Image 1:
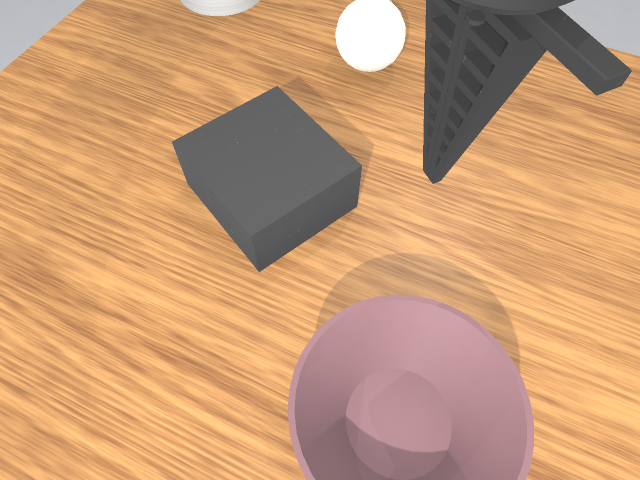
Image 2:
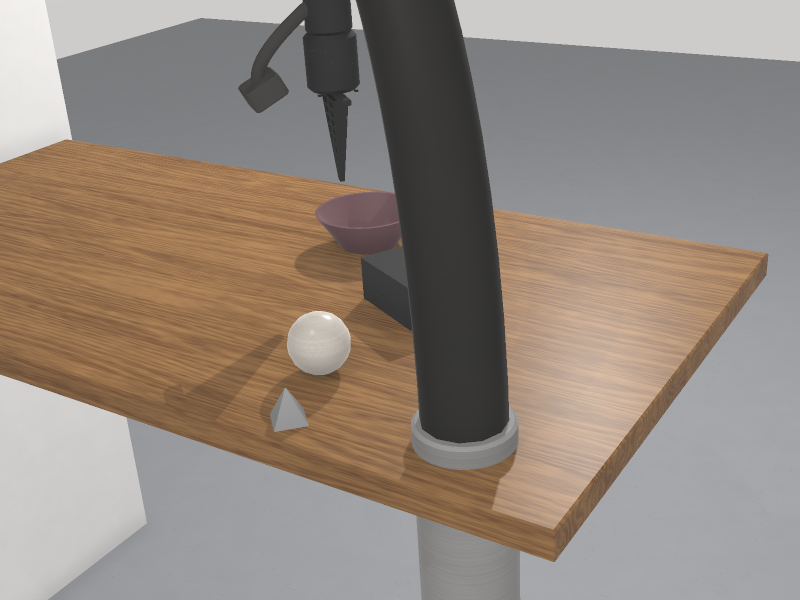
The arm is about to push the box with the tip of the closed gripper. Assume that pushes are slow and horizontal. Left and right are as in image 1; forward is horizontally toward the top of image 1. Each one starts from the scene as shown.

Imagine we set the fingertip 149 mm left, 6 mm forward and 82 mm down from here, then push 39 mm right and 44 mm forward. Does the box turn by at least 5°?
No.

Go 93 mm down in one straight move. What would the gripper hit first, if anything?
Nothing

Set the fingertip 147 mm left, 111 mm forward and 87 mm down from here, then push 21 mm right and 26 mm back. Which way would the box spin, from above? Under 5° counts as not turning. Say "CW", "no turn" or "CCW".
CCW

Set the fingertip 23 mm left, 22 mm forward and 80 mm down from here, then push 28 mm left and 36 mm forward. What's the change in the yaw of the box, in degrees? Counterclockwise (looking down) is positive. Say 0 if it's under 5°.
9

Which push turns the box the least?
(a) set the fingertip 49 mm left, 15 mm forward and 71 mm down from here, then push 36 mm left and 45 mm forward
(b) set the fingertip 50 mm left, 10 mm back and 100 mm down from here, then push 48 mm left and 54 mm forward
(a)
